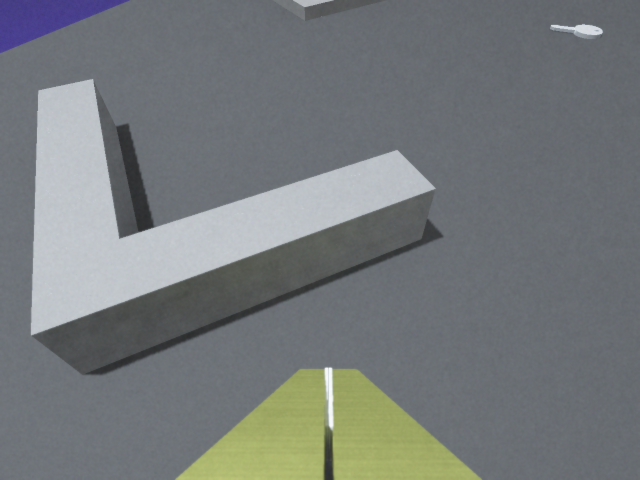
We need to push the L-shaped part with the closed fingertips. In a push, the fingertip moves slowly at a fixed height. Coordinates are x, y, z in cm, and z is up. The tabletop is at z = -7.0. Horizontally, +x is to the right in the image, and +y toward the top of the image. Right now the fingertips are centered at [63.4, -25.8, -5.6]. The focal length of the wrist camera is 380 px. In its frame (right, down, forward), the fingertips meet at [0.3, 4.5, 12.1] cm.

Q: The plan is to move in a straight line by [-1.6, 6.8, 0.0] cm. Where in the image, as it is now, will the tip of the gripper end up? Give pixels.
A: [288, 226]

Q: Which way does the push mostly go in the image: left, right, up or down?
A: up

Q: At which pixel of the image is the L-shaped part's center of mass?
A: [167, 211]

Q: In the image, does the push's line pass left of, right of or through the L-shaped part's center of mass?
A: Right of it

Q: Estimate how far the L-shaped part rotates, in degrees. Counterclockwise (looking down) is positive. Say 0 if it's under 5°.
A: 12

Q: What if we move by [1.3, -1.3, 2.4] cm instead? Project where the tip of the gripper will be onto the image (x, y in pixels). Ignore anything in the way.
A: [381, 398]

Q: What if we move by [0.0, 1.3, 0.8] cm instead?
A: [327, 331]
